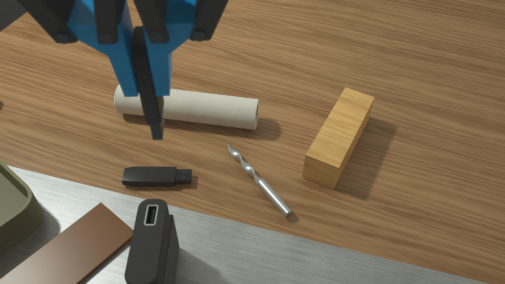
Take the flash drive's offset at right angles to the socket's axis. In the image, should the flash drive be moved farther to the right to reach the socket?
No
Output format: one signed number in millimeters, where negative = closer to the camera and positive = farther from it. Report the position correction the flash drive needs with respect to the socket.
5
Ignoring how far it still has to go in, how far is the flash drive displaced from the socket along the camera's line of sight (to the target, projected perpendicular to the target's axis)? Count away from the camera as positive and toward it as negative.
-5 mm
